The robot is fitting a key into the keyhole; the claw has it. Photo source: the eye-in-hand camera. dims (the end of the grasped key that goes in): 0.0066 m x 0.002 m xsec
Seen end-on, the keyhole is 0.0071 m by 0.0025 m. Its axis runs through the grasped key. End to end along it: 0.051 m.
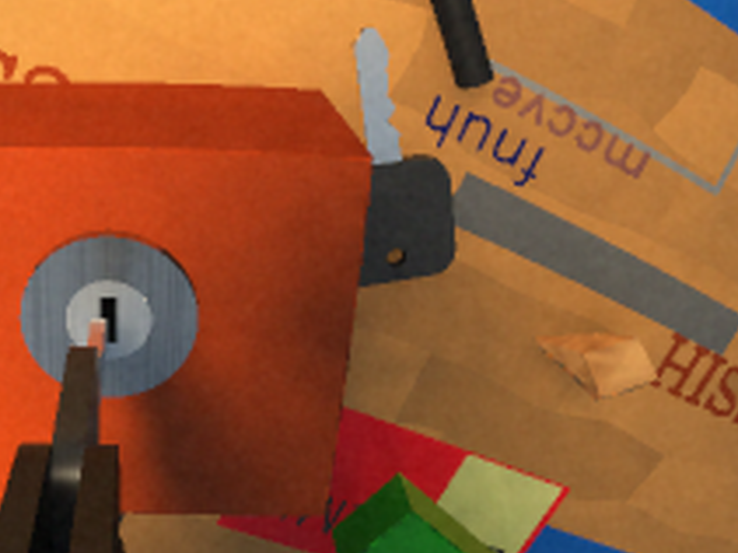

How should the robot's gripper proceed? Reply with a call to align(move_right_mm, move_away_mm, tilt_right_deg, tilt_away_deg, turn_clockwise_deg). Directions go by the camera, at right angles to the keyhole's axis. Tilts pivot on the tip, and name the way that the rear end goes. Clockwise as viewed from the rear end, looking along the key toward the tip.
align(1.2, 1.6, 0, 0, 0)
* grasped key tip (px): (99, 324)
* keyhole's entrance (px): (108, 320)
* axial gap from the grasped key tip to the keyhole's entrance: 5.0 mm
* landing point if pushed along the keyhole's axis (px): (101, 309)
